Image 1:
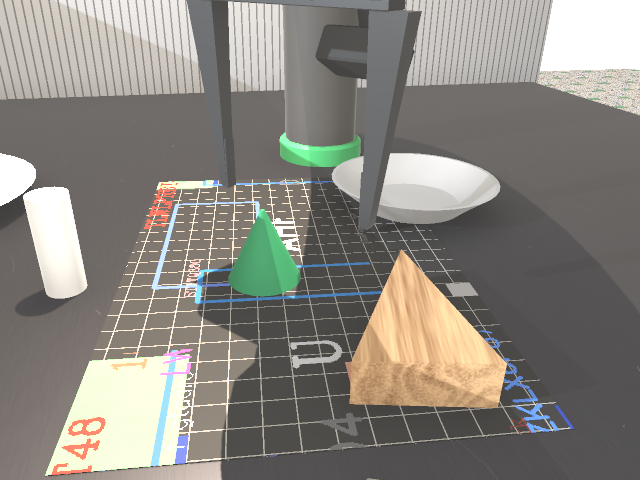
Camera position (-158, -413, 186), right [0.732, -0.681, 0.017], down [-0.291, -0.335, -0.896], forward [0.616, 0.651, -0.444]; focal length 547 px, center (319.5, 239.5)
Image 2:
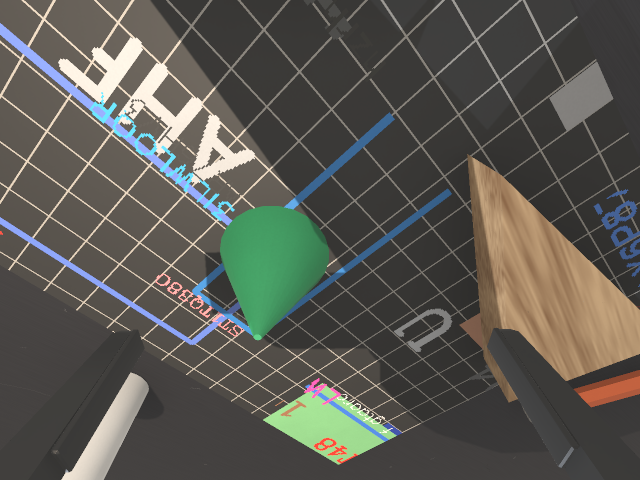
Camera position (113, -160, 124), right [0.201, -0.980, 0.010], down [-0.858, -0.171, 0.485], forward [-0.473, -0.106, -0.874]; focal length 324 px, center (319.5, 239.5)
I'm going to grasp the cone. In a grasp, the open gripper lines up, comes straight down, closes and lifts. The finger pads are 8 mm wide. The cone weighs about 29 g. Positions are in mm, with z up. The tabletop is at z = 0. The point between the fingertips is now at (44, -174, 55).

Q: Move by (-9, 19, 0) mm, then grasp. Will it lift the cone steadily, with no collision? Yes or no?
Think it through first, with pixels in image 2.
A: Open fingertips: (74, 350) and (416, 349)
Their height above the table: 55 mm
Way in: clear.
Between the pads: nothing. They close 7 mm short of it.
Answer: No

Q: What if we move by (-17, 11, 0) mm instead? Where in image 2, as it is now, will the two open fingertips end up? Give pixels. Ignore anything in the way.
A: (110, 372) and (434, 370)

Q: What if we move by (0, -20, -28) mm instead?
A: (232, 288) and (502, 288)

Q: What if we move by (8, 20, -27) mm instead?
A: (116, 254) and (410, 253)
